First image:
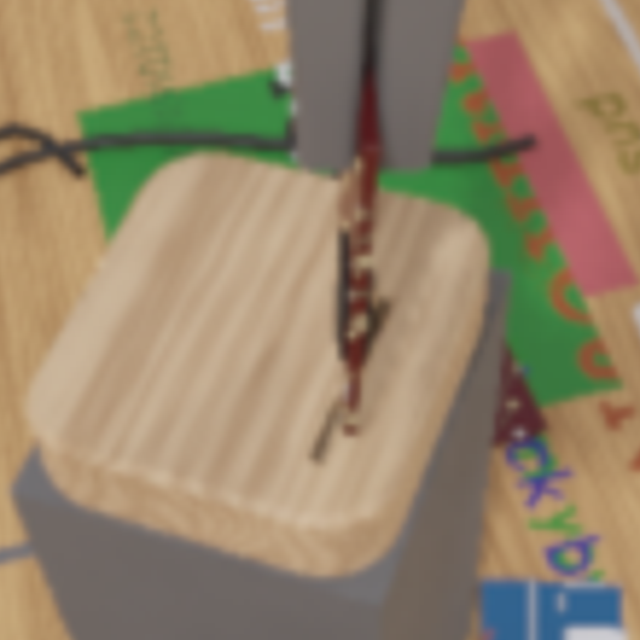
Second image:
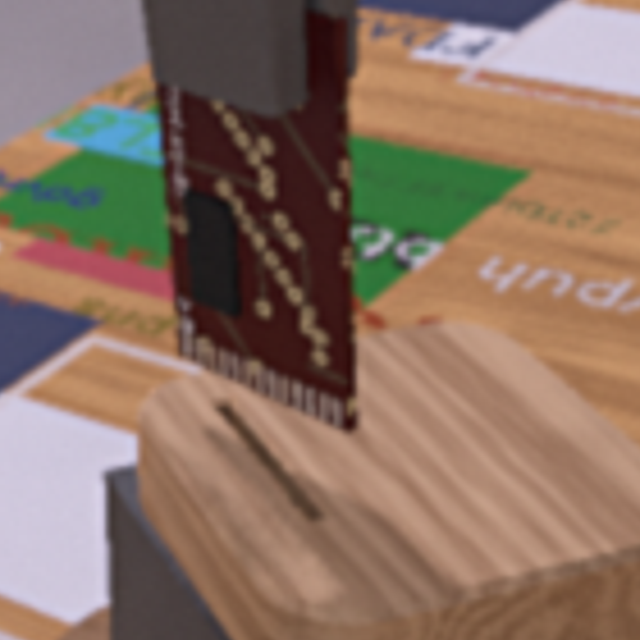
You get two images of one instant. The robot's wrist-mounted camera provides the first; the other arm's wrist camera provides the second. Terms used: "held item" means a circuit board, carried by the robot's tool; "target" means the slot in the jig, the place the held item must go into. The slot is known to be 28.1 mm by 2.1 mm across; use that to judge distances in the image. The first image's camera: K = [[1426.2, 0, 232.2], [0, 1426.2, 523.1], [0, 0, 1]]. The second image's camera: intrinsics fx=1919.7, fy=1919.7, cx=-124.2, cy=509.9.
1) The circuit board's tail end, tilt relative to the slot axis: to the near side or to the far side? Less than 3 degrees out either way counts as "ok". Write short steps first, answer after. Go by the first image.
If it were straight, the circuit board would be seen about 38° from end-on
It's seen about 37° from end-on
Its tail end leans 38 - 37 = 1° to the near side, so its tip points to the far side
=> ok
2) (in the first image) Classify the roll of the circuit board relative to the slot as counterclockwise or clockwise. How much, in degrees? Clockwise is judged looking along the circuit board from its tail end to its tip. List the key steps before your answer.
Across its tip, its midline runs from x=339, y=345 to x=352, y=345
Matched to the slot, that would run from x=339, y=343 to x=351, y=347
So it's rolled about 22° counterclockwise
=> counterclockwise, 22 degrees
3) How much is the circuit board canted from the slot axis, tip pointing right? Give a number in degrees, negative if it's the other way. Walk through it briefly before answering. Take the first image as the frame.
Tip at x=345, y=345
30 mm back along its center line: x=356, y=178
If it were straight, that would be at x=339, y=173
The difference has a component of 16.7 px right
At about 9.25 px/mm, that's 16.7 / 9.25 = 1.8 mm
Its tail end leans asin(1.8 / 30) = 3° that way, so its tip points left
=> -3
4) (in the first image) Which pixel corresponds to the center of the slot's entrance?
x=351, y=374
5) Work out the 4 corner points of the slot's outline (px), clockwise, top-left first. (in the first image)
x=379, y=293, x=393, y=297, x=322, y=460, x=306, y=455
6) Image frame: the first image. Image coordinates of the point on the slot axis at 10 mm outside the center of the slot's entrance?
x=350, y=325
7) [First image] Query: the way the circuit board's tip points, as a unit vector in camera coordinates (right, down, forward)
[0.03, 0.50, 0.87]
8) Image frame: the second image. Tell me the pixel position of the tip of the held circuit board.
x=264, y=391
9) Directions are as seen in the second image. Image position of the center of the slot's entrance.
x=268, y=455
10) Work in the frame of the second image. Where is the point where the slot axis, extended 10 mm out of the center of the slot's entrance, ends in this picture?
x=270, y=383
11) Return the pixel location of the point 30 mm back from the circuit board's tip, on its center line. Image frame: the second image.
x=251, y=160
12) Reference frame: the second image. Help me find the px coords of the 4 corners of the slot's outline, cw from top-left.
x=215, y=402, x=230, y=399, x=327, y=513, x=311, y=517
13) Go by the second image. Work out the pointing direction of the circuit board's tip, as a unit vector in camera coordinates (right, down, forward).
[0.16, 0.82, 0.55]
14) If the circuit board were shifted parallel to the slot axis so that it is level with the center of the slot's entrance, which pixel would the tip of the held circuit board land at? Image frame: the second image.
x=263, y=448
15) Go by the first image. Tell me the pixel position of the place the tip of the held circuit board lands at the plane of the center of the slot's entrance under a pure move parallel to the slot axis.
x=347, y=383
